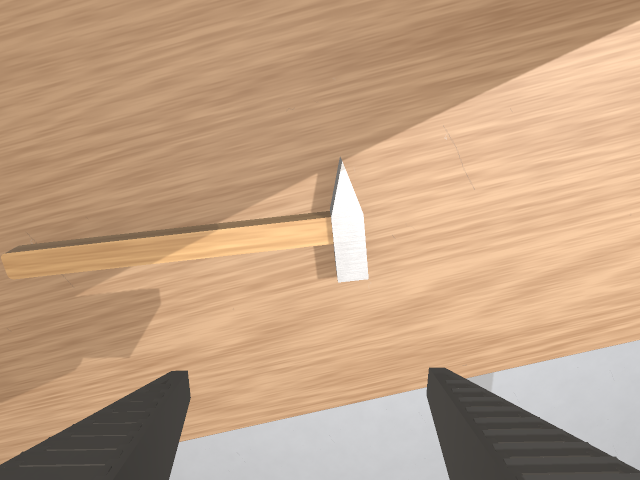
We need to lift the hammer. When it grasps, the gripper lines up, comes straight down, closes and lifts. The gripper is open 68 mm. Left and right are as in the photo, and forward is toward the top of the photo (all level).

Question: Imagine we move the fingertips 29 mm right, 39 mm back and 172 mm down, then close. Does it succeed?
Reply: Yes.
